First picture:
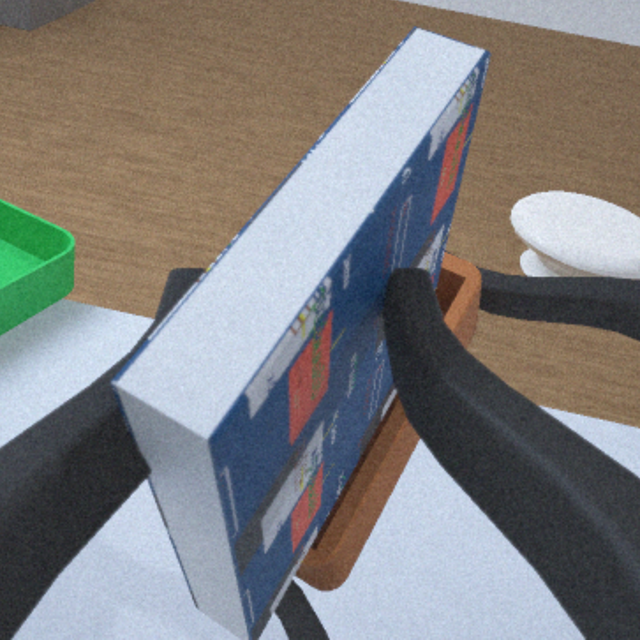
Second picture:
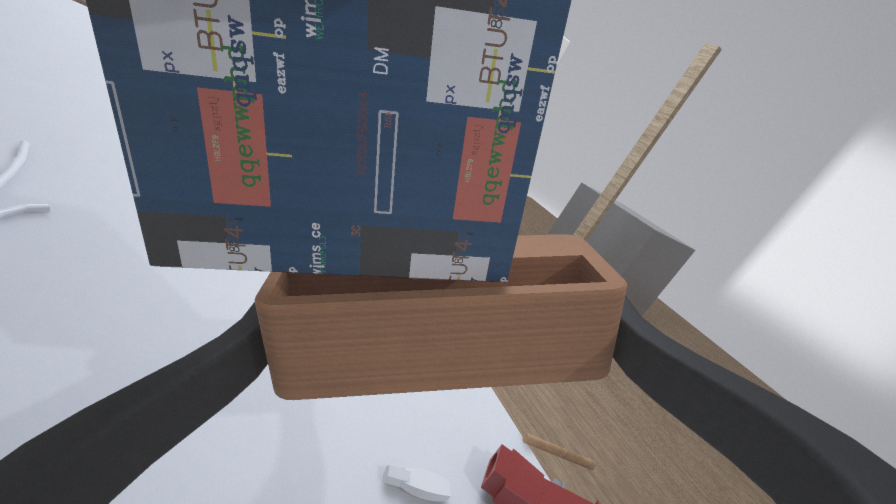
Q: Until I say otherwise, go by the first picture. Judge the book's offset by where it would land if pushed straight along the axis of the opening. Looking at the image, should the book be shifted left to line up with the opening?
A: No

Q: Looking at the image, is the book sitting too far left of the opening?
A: Yes

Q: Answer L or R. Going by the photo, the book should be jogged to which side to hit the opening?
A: R

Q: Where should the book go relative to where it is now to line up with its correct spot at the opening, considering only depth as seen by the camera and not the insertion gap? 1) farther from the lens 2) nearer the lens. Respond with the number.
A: 1

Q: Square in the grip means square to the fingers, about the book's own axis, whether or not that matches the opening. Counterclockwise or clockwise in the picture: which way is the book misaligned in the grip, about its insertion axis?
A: clockwise

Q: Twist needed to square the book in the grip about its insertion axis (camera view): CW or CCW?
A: CCW

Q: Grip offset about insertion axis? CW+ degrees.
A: +31°

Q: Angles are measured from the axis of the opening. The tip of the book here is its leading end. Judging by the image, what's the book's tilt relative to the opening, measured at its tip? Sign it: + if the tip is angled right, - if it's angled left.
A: -8°

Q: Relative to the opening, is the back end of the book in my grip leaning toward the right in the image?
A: Yes

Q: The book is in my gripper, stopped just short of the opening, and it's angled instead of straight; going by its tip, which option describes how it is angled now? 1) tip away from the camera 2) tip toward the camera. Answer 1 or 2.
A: 2

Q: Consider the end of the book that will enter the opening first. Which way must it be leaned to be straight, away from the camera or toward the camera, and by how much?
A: Away from the camera, 2°

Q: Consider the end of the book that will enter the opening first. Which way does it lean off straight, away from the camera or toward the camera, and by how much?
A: Toward the camera, 2°
